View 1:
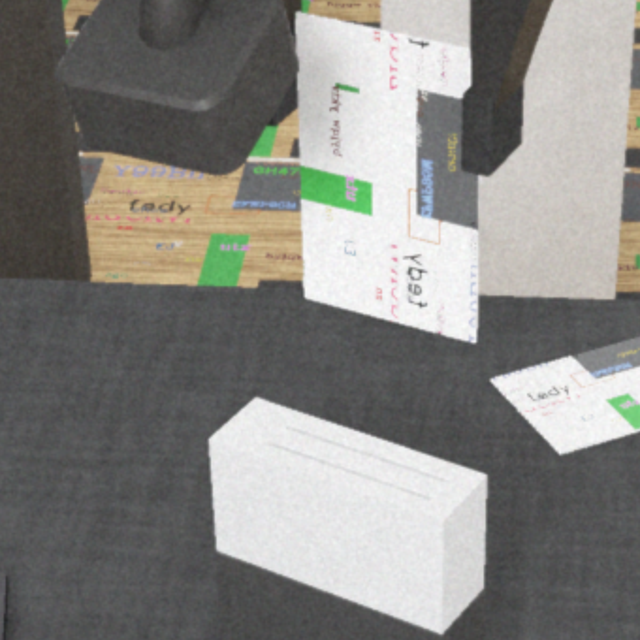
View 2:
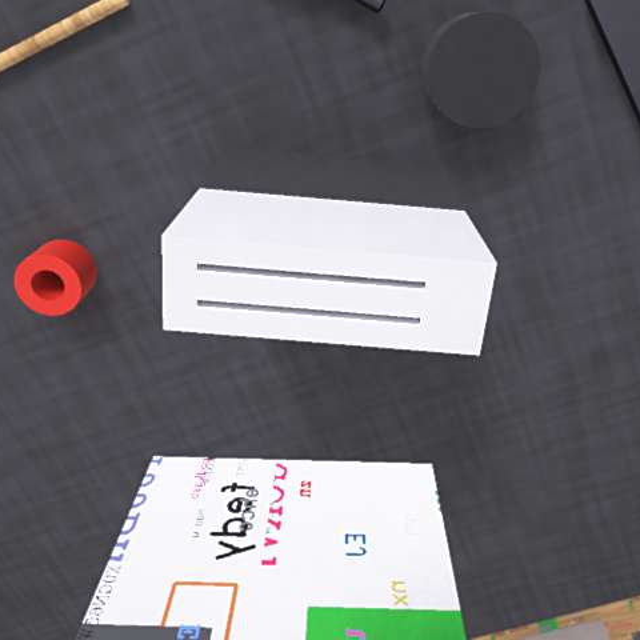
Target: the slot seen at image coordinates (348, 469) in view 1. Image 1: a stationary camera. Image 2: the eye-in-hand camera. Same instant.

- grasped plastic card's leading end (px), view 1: (389, 319)
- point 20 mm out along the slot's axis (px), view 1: (347, 411)
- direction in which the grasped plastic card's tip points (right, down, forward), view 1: [0.02, 0.75, 0.66]
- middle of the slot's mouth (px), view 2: (311, 277)
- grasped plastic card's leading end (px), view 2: (292, 461)
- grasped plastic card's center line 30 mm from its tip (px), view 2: (277, 597)
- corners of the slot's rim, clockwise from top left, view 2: (199, 264), (423, 283), (422, 289), (199, 271)
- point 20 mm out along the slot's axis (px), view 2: (307, 315)
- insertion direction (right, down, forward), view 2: [0.01, -0.34, 0.94]
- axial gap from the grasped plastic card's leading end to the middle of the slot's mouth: 37.9 mm
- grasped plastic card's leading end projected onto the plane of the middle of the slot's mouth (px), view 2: (303, 359)
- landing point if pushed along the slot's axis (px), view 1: (390, 430)
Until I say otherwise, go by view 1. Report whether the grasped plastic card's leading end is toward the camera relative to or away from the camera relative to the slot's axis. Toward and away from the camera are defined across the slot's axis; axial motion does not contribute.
away
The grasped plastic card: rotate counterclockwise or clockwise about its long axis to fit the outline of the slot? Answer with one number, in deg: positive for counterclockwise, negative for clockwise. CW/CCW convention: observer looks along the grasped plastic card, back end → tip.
-4
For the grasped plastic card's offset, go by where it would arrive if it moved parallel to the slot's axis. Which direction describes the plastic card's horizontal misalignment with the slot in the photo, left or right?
Right
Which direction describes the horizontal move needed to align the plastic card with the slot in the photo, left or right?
Left
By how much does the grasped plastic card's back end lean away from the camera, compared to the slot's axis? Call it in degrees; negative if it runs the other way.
0
